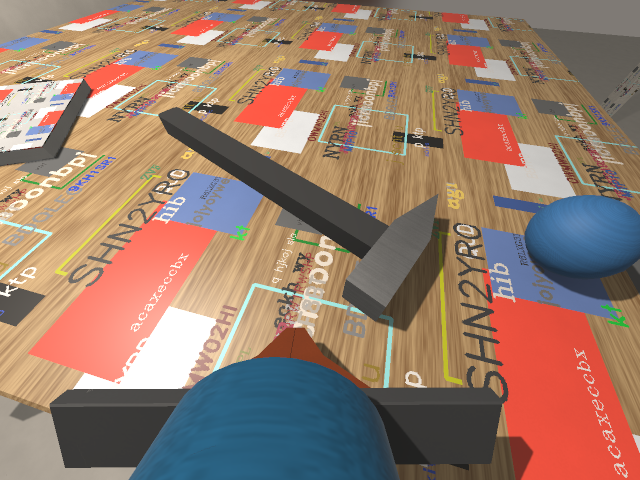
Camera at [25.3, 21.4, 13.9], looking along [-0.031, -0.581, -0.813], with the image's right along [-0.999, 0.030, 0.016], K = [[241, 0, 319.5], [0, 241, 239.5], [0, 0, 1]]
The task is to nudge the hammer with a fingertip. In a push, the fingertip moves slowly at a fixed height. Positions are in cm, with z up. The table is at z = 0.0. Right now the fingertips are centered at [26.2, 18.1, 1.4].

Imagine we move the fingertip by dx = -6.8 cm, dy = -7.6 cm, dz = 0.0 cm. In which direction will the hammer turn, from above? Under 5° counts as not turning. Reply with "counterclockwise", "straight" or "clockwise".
counterclockwise
